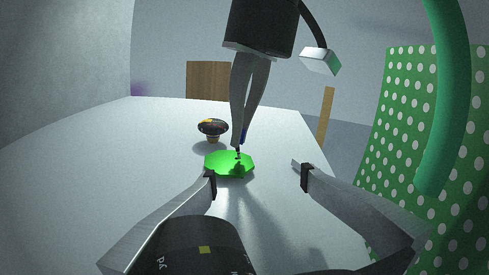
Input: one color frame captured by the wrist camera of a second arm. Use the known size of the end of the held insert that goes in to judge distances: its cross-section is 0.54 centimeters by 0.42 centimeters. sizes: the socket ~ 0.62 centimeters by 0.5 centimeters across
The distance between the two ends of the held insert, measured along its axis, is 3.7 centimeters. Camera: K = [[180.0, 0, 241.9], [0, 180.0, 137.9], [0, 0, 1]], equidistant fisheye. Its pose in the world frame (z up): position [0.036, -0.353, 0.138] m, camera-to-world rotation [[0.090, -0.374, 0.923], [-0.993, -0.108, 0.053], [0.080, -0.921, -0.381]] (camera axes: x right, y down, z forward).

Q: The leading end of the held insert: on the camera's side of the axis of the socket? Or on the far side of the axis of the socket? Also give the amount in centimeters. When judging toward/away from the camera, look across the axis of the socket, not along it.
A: Can't tell exactly from this view: probably between 1.10 cm to the camera's side and 0.20 cm to the far side. A closer look or another angle would help.
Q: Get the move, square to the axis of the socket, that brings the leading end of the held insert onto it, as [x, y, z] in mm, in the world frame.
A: [5.7, 4.4, 0.0]
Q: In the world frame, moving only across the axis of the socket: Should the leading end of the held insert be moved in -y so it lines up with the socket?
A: no
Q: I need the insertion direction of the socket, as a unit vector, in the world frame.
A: [0.00, 0.00, -1.00]
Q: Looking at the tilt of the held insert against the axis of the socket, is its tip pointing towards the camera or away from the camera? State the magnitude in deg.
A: Can't tell exactly from this view: probably between 24° towards and 21° away. A closer look or another angle would help.
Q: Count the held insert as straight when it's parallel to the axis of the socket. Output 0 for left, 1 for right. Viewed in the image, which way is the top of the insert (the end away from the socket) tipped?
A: 0
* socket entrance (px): (236, 158)
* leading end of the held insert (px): (239, 158)
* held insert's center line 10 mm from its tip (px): (238, 152)
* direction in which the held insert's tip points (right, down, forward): [0.13, 0.98, 0.18]
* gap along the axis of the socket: 0.30 cm
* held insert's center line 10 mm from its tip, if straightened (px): (239, 152)
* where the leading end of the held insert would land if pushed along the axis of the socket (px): (238, 160)
